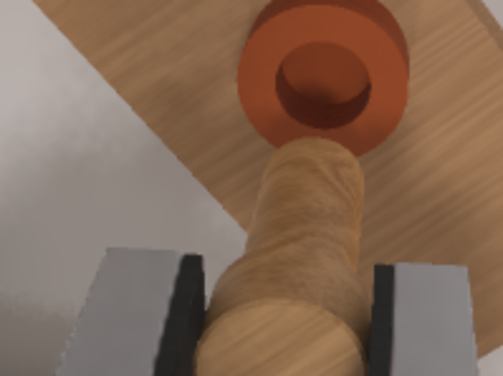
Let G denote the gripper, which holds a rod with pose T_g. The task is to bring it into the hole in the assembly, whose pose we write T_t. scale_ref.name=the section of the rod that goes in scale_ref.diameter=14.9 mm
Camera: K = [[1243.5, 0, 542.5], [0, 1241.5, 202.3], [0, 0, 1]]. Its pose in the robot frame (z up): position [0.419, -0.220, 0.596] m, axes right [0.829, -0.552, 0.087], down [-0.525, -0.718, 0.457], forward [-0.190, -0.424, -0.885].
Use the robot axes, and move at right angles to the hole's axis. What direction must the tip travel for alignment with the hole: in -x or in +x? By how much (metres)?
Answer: +x, 0.005 m
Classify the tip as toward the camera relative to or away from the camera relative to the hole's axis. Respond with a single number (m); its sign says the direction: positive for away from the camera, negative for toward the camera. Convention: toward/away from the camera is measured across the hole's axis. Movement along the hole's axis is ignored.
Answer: 0.008
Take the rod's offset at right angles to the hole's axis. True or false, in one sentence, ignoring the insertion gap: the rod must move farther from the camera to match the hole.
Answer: False, it must not move farther from the camera.
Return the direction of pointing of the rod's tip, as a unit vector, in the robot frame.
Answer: [0.00, 0.00, -1.00]
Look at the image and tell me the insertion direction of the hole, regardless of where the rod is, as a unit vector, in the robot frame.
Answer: [0.00, 0.00, -1.00]
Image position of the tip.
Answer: [314, 182]
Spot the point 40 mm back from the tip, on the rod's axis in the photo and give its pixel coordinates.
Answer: [288, 328]
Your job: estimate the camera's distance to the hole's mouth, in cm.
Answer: 20.4 cm
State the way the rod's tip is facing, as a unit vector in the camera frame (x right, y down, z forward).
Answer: [-0.09, -0.46, 0.89]
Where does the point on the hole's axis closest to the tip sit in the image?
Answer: [314, 135]
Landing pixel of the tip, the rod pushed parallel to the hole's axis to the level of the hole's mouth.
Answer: [323, 130]
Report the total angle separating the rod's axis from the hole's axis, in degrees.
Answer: 0°
